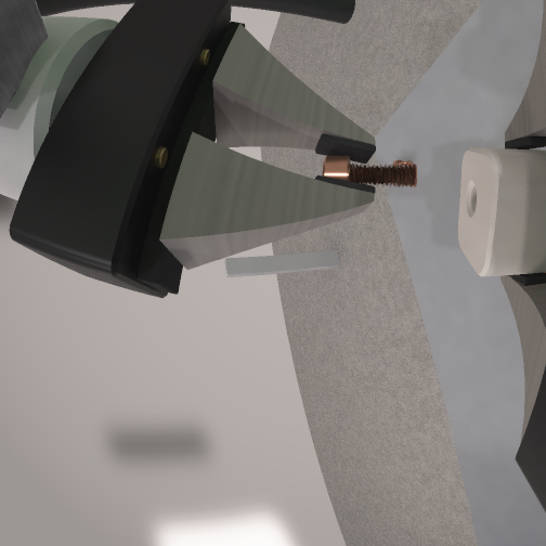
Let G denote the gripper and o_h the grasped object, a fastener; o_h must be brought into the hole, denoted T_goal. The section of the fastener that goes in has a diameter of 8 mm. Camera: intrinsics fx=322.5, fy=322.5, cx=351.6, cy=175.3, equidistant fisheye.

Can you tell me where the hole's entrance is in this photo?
[470, 198]
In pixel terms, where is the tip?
[415, 175]
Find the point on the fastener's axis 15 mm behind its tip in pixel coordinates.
[369, 175]
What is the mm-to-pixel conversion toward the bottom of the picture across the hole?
3.2
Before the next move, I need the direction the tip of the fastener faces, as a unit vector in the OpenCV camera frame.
[1.00, 0.01, -0.07]
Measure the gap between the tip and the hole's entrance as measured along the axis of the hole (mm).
17.4
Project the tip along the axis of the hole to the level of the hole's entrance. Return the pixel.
[468, 176]
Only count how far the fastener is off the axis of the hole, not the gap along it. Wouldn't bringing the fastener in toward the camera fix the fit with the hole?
Yes
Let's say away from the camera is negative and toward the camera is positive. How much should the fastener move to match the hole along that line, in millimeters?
+3.6 mm
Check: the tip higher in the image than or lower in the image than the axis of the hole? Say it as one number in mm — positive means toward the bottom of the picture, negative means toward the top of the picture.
-7.2
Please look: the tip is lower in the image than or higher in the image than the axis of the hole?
higher
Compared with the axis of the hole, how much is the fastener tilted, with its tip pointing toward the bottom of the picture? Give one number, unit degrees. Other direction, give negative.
0
